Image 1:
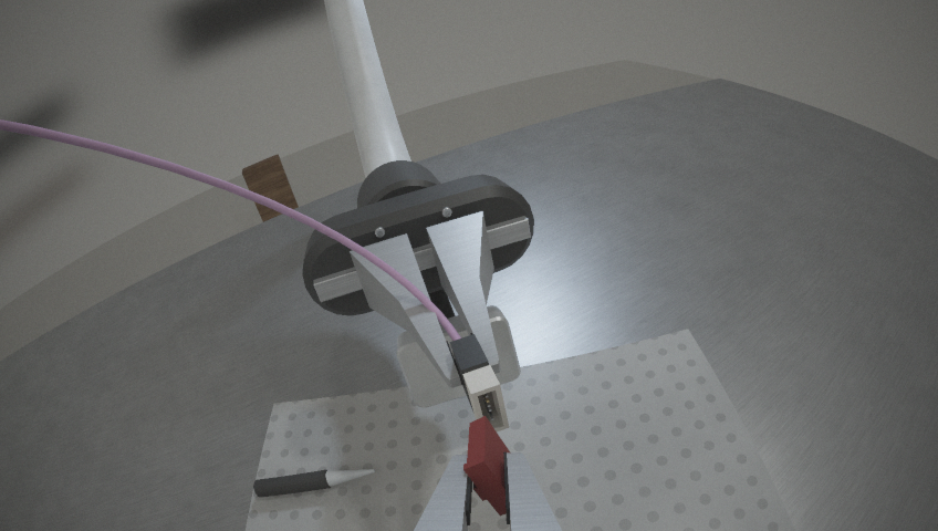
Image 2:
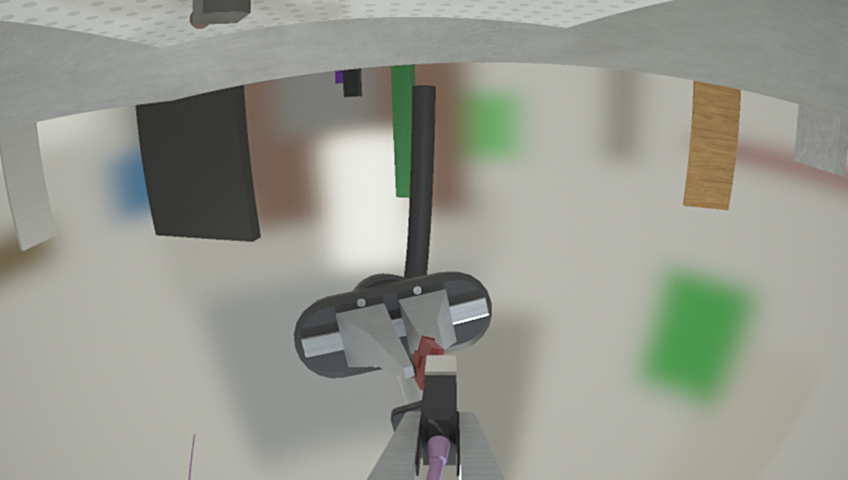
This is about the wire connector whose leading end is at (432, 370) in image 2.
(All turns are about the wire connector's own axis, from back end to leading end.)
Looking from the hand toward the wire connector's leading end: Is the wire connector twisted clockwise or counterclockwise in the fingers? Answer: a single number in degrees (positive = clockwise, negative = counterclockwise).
-27
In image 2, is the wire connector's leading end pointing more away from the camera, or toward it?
toward
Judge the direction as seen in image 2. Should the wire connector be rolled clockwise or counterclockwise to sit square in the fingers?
counterclockwise
